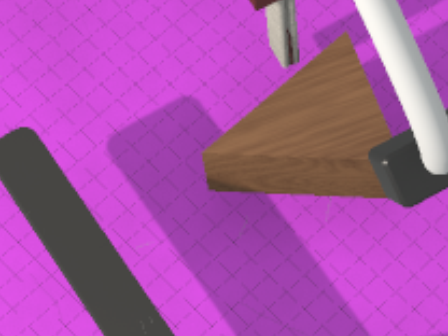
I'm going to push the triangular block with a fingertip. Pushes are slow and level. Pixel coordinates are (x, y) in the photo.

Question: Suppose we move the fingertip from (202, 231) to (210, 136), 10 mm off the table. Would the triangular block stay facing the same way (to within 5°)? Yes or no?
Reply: No
